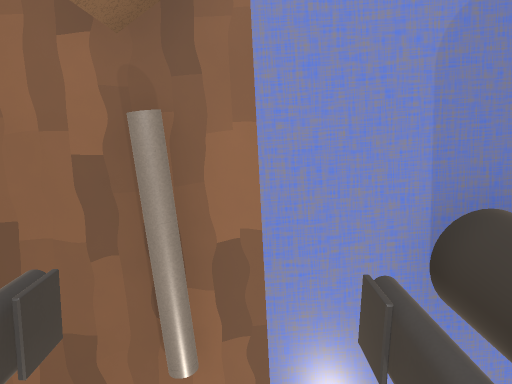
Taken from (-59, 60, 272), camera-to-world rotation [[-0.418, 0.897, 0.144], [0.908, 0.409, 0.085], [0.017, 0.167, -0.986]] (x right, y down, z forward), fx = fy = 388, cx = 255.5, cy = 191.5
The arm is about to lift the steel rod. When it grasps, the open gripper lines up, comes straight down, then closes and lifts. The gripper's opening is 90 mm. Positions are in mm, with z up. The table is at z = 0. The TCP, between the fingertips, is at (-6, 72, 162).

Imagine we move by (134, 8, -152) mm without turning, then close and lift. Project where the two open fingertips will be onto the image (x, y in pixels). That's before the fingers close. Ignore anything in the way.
(107, 370) and (229, 372)

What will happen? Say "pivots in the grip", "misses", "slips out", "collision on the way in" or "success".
pivots in the grip

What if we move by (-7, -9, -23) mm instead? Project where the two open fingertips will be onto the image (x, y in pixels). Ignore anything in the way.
(75, 246) and (328, 251)

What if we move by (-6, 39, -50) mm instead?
(207, 273) and (412, 276)

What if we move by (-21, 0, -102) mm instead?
(162, 188) and (325, 191)
